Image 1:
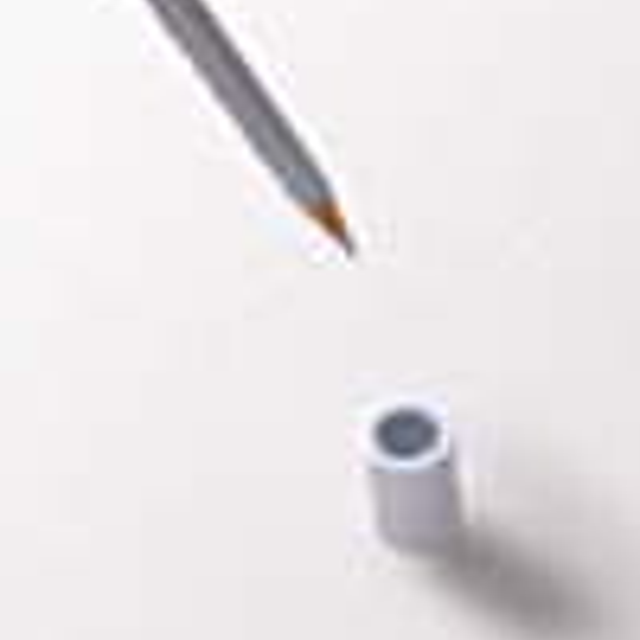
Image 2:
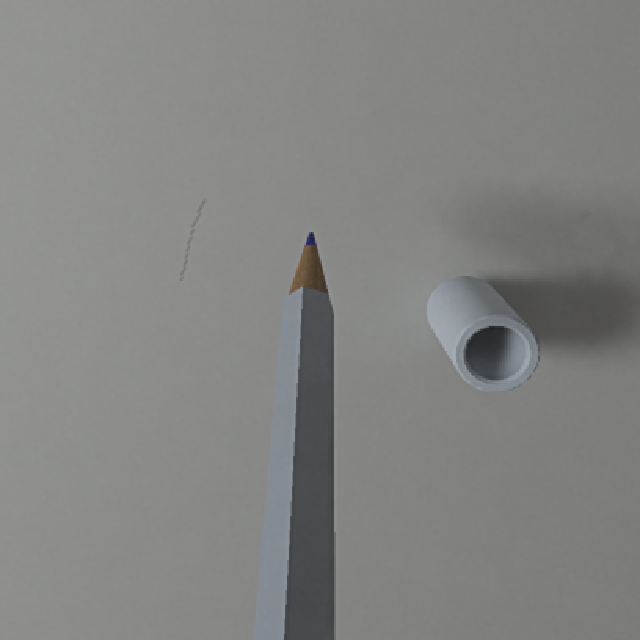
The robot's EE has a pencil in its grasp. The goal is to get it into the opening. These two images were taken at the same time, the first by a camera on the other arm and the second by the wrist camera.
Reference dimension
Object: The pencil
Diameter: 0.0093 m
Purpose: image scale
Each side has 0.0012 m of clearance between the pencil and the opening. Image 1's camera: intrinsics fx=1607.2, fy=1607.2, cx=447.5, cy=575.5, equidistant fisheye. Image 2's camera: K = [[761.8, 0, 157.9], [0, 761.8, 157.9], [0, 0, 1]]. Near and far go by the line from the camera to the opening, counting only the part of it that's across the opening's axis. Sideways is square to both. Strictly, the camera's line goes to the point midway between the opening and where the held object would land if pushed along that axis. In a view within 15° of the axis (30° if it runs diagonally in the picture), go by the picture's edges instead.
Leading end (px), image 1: [356, 257]
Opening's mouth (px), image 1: [407, 432]
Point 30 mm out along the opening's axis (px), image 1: [395, 310]
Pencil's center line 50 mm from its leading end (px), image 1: [242, 97]
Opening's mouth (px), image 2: [497, 354]
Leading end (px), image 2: [311, 233]
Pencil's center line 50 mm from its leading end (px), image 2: [303, 433]
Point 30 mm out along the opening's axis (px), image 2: [555, 432]
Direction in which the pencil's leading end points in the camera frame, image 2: [0.19, -0.49, 0.85]
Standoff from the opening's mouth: 1.2 mm
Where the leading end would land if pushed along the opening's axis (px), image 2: [310, 232]
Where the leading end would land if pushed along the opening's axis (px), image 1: [357, 262]
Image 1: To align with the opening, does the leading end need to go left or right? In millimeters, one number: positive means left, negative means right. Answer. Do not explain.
-5.7
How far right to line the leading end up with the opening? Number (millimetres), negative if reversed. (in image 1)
5.7
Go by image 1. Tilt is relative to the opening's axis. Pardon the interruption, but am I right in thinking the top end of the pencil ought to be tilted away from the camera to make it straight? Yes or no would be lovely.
Yes
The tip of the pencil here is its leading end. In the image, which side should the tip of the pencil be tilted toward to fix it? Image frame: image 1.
Left
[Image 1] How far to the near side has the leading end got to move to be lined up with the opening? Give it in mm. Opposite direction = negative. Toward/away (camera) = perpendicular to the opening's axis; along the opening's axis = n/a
44.4
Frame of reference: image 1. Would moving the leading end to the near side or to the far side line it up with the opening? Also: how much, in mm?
Near side, 44.4 mm
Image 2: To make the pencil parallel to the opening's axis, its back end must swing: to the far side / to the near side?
Near side
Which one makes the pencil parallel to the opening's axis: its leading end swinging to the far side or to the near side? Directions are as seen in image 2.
Far side
